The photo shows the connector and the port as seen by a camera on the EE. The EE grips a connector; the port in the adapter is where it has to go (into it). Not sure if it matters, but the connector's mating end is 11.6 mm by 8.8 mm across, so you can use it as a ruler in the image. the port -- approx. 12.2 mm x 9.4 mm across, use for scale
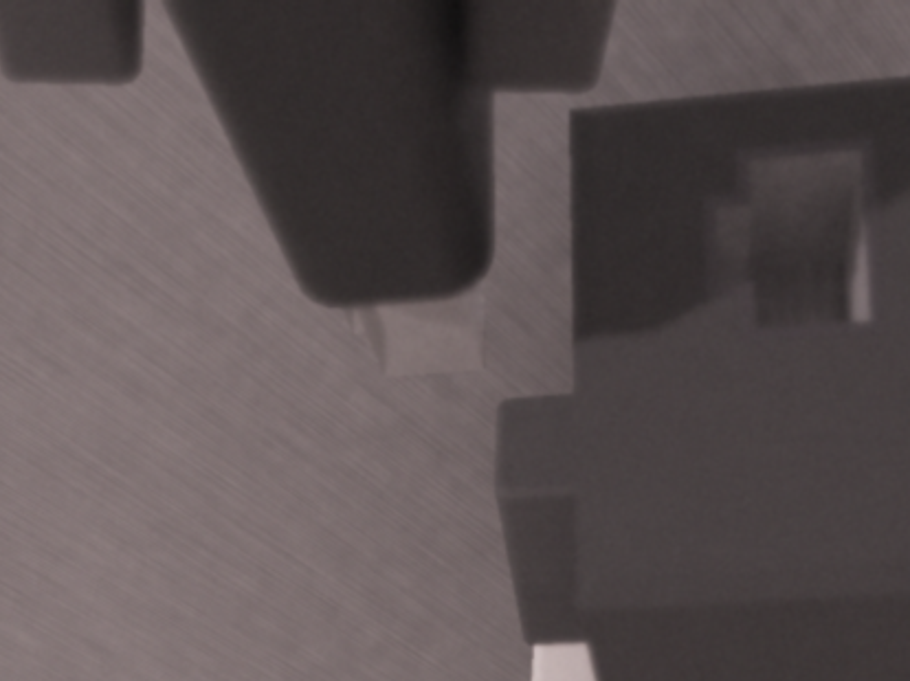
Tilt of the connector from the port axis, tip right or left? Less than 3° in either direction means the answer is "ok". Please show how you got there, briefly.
Tip at (435, 294)
30 mm back along its center line: (342, 15)
If it were straight, that would be at (346, 15)
The difference has a component of 3.8 px left
At about 19.52 px/mm, that's 3.8 / 19.52 = 0.2 mm
Its tail end leans asin(0.2 / 30) = 0° that way
Final answer: ok
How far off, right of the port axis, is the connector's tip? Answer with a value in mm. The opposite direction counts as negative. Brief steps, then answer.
Tip at (435, 294), port at (808, 239)
Gap along the axis ≈ 1.5 mm
Pushed straight in, it lands at (438, 304)
Its miss has a component of 374.8 px left
Scale that way ≈ 15.25 px/mm
Offset = 374.8 / 15.25 = 24.6 mm
Final answer: -24.6
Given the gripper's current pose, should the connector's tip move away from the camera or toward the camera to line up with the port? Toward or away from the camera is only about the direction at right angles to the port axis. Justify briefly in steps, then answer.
Tip at (435, 294), port at (808, 239)
Gap along the axis ≈ 1.5 mm
Pushed straight in, it lands at (438, 304)
Its miss has a component of 9.4 px toward the camera
Scale that way ≈ 13.71 px/mm
Offset = 9.4 / 13.71 = 0.7 mm
Final answer: Away
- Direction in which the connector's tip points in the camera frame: [0.19, 0.21, 0.96]
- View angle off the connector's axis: 29°
